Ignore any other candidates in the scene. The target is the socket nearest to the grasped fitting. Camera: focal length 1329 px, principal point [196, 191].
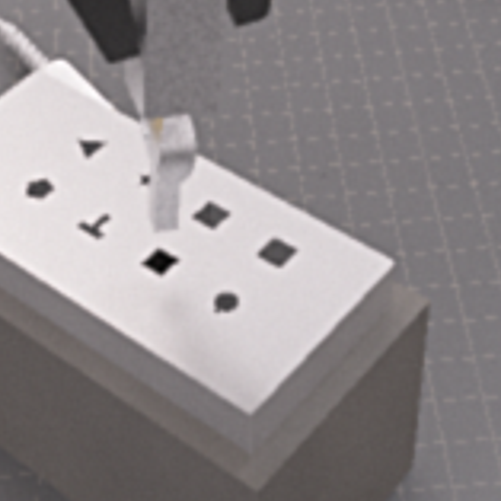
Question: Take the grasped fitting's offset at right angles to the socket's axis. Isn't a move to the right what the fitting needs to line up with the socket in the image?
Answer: No
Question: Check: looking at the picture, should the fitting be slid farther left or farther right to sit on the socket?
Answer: Farther left
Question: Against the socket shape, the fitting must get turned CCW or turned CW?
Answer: CCW
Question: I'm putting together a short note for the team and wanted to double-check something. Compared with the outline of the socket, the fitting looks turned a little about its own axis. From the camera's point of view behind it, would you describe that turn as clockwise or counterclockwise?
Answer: Clockwise
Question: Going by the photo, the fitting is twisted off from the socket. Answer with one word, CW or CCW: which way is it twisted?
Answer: CW
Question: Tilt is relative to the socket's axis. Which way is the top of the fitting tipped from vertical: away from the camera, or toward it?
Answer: away
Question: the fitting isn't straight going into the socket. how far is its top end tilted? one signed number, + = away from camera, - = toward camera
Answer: +7°
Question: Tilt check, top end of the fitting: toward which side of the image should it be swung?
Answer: Left
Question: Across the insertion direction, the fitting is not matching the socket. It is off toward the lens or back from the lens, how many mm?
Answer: Toward the lens, 1.1 mm.
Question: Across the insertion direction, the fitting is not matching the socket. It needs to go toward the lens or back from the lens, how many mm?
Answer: Back from the lens, 1.1 mm.
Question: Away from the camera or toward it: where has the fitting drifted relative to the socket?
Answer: Toward it
